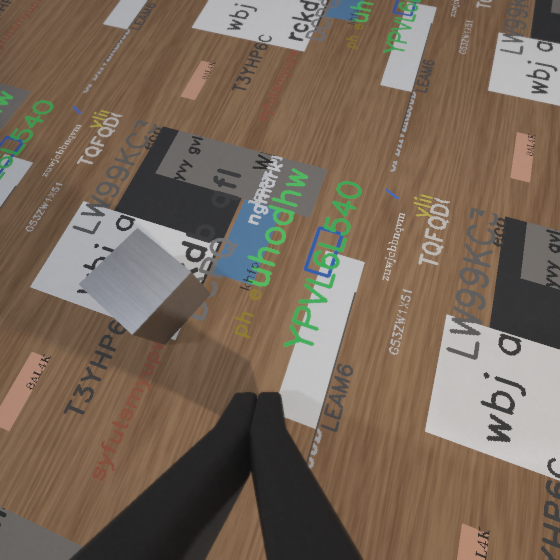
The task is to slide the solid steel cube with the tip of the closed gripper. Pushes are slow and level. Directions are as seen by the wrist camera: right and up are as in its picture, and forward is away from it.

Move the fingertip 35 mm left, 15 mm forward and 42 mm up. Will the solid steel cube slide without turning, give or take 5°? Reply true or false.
false

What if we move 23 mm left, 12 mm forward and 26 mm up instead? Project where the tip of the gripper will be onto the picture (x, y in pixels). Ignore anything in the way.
(202, 337)

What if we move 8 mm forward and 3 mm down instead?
(259, 413)
